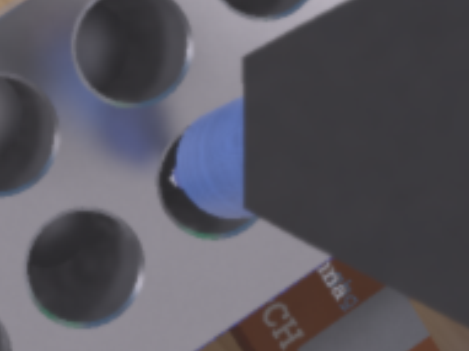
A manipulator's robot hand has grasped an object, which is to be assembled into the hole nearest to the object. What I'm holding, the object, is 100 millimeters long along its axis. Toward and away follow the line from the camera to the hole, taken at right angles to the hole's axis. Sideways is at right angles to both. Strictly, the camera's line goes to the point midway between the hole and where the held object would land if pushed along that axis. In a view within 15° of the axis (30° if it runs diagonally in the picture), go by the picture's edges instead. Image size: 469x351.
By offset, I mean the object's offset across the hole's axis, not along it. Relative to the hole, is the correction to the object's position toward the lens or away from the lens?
Away from the lens

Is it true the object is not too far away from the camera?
Yes

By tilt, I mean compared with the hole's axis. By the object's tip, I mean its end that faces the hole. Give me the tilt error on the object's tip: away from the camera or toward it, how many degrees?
Away from the camera, 5°

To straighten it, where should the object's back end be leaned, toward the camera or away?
It should be leaned away from the camera.

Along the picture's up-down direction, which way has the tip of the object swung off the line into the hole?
Downward

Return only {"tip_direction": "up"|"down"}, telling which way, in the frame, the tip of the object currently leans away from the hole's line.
{"tip_direction": "down"}
